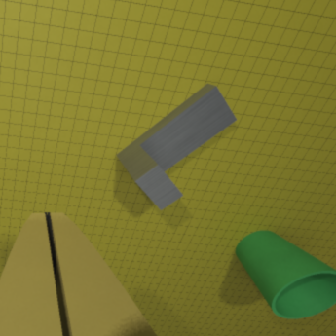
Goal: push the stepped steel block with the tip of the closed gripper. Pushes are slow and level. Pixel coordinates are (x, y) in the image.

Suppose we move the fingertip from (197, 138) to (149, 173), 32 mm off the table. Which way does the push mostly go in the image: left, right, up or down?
left

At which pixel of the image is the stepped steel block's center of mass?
(163, 153)

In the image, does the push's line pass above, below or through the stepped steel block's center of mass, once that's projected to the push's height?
Through it

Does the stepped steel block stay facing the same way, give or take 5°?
Yes
